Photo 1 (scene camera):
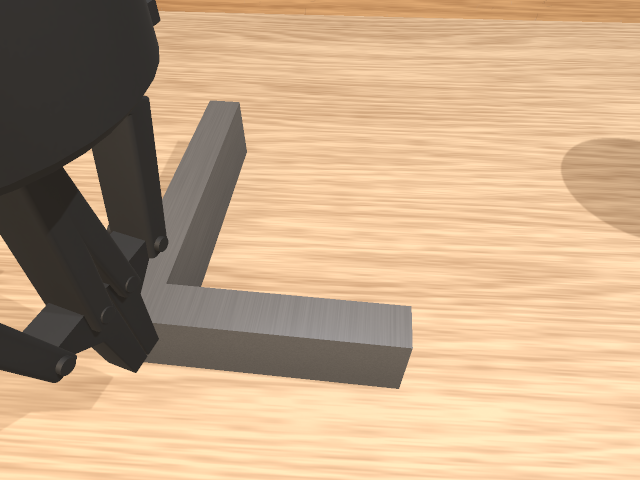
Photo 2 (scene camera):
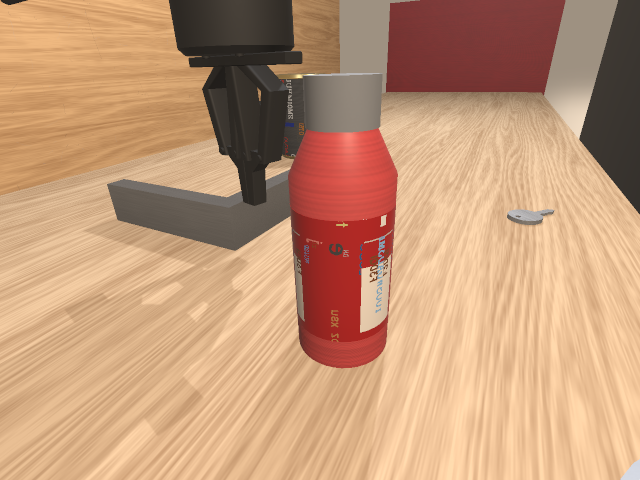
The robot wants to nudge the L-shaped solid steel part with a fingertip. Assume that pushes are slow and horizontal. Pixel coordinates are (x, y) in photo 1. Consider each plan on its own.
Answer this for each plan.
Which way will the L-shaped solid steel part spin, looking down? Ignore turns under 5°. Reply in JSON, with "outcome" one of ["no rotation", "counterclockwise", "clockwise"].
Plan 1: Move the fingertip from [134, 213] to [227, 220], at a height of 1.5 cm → {"outcome": "clockwise"}
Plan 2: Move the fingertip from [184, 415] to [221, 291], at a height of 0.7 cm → {"outcome": "no rotation"}
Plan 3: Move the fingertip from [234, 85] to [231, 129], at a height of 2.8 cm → {"outcome": "no rotation"}
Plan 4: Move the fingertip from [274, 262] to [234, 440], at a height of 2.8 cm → {"outcome": "clockwise"}
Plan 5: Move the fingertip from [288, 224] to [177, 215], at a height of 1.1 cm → {"outcome": "counterclockwise"}
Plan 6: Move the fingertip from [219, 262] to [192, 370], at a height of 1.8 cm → {"outcome": "no rotation"}
